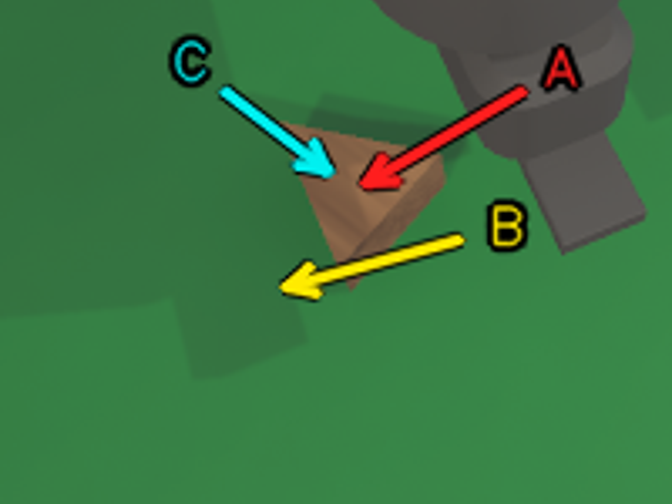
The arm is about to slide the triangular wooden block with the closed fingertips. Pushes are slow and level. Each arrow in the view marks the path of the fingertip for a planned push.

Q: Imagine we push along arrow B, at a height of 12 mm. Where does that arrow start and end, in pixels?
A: From [458, 240] to [287, 287]

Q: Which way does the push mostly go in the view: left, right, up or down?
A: left

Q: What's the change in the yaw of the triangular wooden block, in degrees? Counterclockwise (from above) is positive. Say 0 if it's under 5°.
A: -24
